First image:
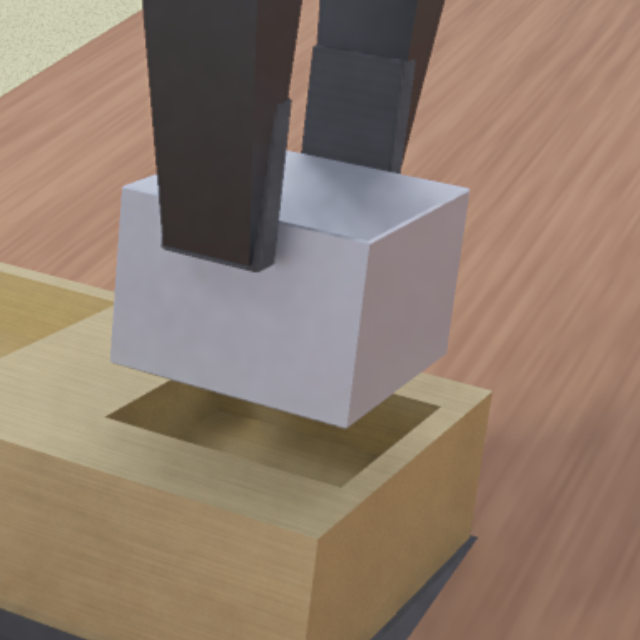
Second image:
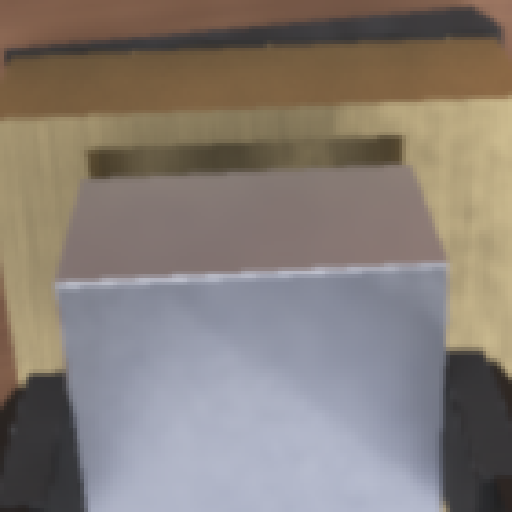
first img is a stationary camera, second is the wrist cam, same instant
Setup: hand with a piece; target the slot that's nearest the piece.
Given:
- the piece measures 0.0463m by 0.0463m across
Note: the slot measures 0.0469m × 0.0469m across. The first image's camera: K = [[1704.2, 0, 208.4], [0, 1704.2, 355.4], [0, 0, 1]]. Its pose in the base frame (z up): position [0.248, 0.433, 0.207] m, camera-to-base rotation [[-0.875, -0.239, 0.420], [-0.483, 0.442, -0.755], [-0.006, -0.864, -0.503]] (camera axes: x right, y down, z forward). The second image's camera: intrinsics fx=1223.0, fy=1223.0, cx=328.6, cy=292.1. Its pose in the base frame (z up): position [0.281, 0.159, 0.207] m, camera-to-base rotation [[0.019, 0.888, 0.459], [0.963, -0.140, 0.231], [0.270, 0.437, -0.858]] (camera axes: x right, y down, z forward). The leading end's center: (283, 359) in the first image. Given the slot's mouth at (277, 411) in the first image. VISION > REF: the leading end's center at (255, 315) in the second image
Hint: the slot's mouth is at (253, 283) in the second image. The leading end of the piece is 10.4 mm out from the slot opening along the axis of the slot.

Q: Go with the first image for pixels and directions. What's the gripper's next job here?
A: It's lined up and straight, so push it straight in.
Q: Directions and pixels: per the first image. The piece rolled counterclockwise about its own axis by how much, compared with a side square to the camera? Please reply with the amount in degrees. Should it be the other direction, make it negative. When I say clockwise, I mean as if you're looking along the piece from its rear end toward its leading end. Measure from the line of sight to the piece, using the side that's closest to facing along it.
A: -24
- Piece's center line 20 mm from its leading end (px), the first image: (294, 255)
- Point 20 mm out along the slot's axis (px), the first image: (289, 310)
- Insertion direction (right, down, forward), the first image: [-0.09, 0.93, 0.35]
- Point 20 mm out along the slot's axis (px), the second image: (257, 346)
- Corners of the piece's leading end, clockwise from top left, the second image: (81, 178), (411, 163), (407, 435), (114, 453)
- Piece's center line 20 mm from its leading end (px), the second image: (259, 386)
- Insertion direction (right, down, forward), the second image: [-0.08, -0.46, 0.89]
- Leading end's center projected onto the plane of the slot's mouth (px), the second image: (253, 284)
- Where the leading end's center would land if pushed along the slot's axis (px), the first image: (277, 411)
